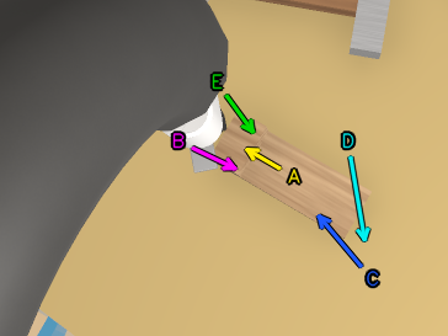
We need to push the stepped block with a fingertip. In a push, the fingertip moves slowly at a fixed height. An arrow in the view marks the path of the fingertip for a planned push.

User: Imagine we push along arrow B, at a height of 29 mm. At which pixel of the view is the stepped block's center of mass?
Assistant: [278, 168]

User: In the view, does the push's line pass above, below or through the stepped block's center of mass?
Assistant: Below it

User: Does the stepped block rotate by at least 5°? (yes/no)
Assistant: yes
